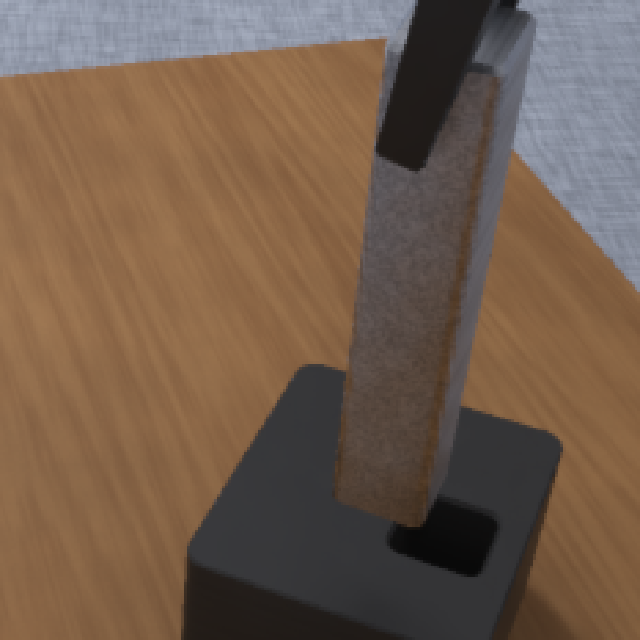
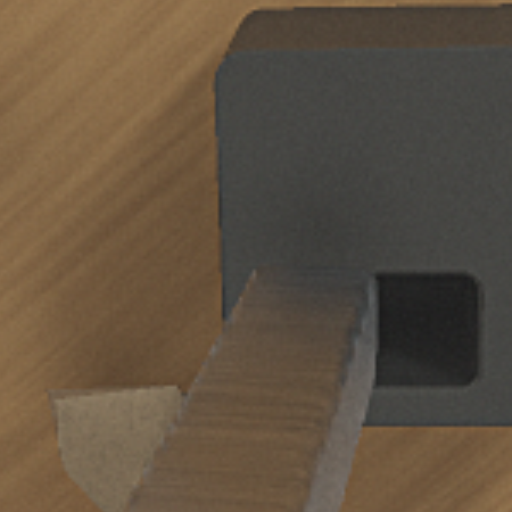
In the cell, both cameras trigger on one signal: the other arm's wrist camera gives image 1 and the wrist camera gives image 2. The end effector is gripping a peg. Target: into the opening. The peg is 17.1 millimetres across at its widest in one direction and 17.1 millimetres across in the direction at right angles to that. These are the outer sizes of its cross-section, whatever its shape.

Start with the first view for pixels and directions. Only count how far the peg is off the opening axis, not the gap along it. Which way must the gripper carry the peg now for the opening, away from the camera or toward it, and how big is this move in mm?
Away from the camera, 13.0 mm.

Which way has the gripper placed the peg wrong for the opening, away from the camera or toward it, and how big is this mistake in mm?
Toward the camera, 13.0 mm.

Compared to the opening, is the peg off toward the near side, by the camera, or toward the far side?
Toward the near side, 13.0 mm.

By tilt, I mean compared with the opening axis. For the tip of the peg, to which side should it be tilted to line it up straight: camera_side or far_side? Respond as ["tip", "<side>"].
["tip", "camera_side"]

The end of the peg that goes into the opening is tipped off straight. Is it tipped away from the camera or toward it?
away

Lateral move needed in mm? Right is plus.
11.5 mm

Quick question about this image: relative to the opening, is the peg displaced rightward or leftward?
It's displaced leftward.
